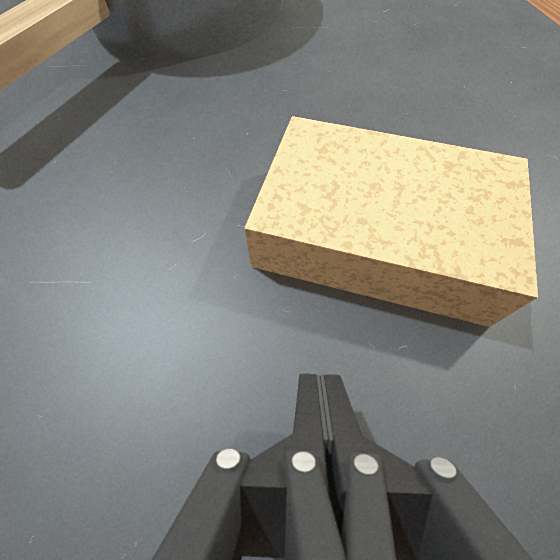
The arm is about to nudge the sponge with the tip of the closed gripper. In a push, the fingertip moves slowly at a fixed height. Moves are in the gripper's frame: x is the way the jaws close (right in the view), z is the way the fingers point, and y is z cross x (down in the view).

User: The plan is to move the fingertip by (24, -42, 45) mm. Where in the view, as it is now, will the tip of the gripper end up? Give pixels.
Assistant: (375, 238)

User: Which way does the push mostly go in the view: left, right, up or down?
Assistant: up

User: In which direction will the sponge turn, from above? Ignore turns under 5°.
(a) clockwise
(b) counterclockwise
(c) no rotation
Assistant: c

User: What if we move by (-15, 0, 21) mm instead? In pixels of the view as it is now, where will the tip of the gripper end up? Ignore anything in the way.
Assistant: (273, 362)

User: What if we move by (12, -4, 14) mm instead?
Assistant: (349, 365)
